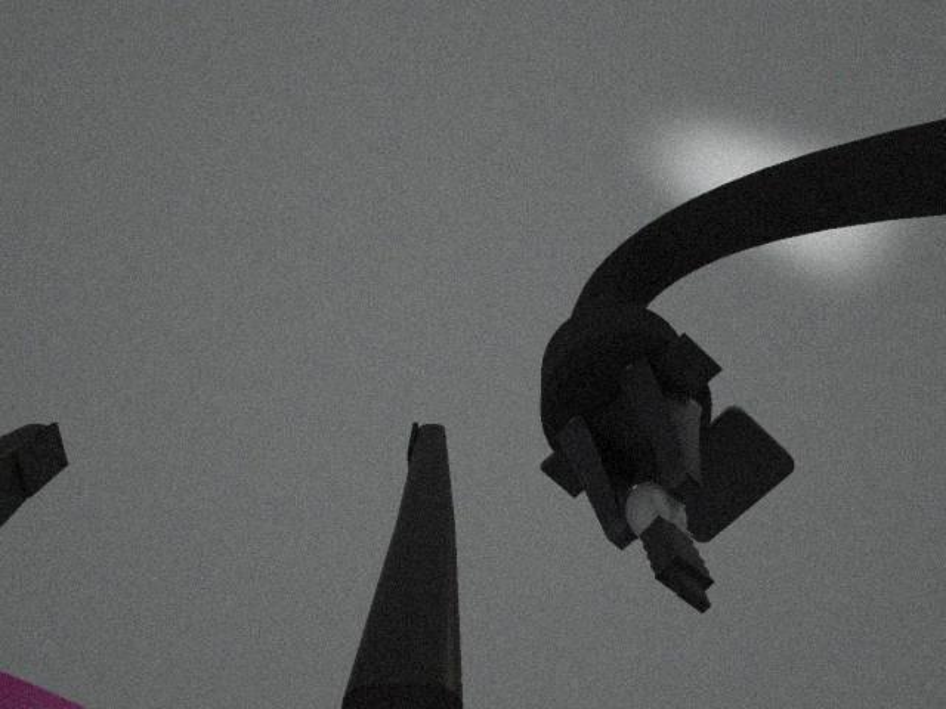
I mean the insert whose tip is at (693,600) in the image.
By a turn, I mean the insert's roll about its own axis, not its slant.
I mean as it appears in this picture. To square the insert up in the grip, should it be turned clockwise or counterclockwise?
Clockwise
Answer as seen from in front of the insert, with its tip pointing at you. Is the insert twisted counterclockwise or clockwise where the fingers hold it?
Counterclockwise
